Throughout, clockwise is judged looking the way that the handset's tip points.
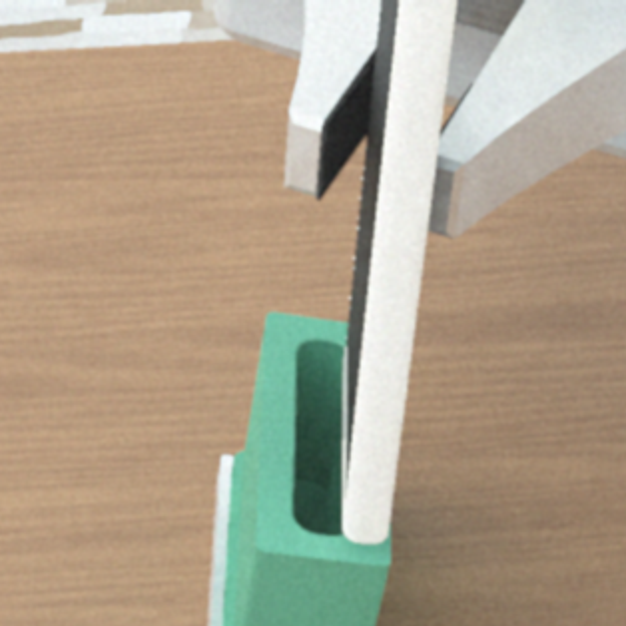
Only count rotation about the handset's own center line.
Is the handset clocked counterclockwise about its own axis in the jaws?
Yes
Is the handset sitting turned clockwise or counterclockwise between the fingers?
Counterclockwise
